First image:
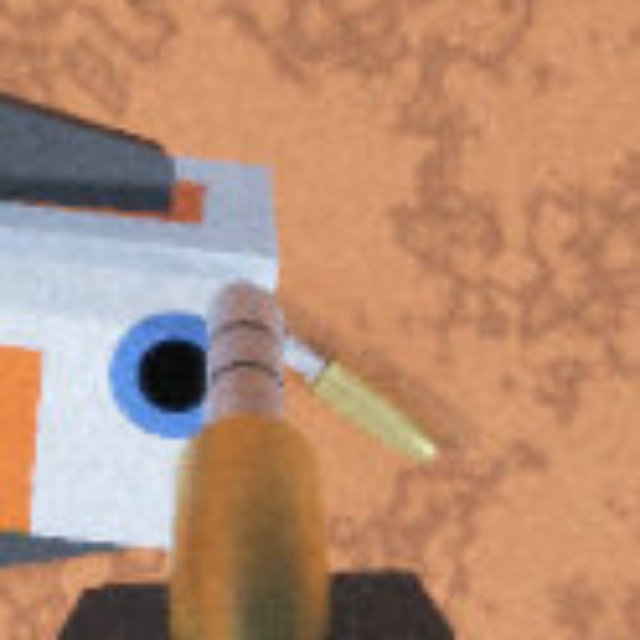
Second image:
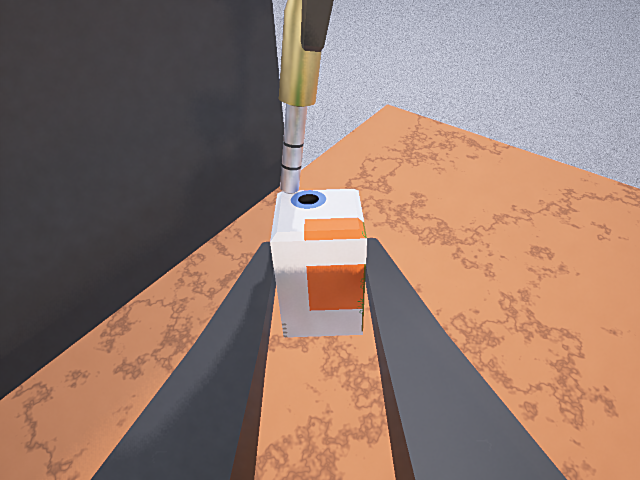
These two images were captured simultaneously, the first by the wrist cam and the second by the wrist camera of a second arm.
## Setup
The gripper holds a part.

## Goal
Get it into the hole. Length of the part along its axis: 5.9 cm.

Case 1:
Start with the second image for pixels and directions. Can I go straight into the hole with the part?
Not yet. Tilt the part's back end 9 degrees to the left, pivoting on its tip. Move the part 6.1 mm to the right and 5.6 mm toward the viewer. Then guide it straight in.
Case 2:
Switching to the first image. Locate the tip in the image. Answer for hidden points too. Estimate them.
(243, 311)
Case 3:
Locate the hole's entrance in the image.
(175, 375)
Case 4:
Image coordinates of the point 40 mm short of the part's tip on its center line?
(248, 549)
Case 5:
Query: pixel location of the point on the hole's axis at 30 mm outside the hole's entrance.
(165, 492)
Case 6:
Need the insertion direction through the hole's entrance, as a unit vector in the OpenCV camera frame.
[-0.01, -0.37, 0.93]
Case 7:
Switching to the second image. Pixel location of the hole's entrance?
(308, 199)
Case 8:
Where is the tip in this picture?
(289, 190)
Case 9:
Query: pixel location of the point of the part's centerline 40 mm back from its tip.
(300, 63)
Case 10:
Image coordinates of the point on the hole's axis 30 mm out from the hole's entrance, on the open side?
(302, 106)
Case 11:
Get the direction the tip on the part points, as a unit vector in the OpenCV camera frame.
[-0.13, 0.82, 0.56]
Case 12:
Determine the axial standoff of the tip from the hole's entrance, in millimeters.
0.5 mm
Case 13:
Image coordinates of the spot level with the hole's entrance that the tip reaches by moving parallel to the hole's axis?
(289, 192)
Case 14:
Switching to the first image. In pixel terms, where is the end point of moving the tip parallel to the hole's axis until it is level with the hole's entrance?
(243, 310)
